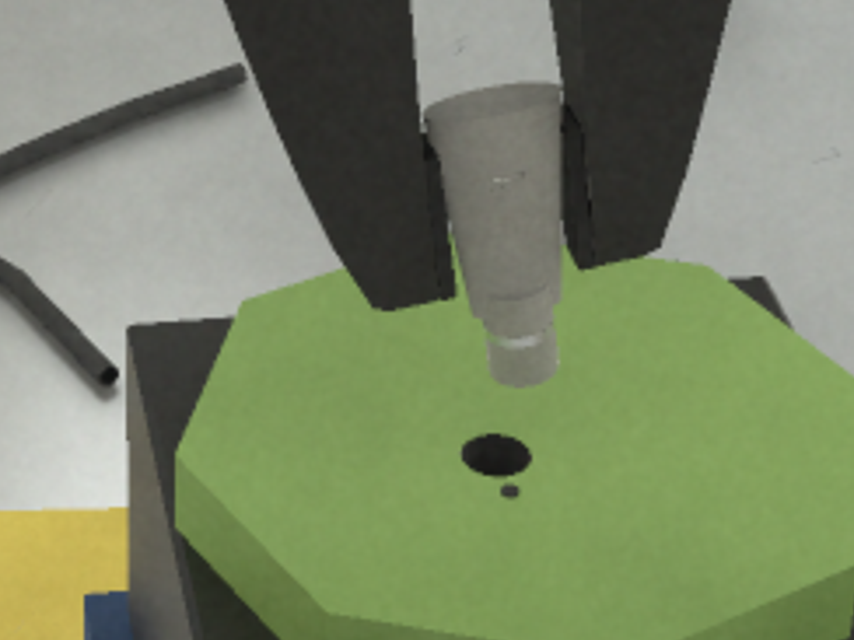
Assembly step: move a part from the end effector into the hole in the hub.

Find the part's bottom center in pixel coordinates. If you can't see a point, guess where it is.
(524, 368)
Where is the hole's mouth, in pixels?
(496, 455)
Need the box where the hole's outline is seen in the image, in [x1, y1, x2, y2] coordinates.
[461, 434, 531, 477]
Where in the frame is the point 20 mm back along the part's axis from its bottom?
(504, 204)
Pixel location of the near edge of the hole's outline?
(494, 476)
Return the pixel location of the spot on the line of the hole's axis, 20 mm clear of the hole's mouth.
(507, 301)
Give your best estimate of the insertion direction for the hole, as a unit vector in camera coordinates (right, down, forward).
[-0.03, 0.86, 0.50]
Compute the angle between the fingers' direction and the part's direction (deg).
0
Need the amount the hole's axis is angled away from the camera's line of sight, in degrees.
53
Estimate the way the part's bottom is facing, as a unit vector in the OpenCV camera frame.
[0.13, 0.88, 0.46]
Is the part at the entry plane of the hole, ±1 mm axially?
No
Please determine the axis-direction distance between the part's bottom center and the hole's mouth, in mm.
14
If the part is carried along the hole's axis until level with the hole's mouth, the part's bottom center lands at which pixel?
(516, 477)
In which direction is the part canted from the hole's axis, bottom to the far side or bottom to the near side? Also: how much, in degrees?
1 degree to the near side
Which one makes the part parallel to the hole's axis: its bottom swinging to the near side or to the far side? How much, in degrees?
1 degree to the far side
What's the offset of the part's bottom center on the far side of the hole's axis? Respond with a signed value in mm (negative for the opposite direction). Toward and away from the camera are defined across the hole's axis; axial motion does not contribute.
-4
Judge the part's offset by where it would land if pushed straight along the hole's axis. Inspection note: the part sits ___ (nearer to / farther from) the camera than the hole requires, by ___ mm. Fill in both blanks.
Nearer to, 4 mm
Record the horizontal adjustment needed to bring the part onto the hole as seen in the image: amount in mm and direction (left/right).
2 mm left
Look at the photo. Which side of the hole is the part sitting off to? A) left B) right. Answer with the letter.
B
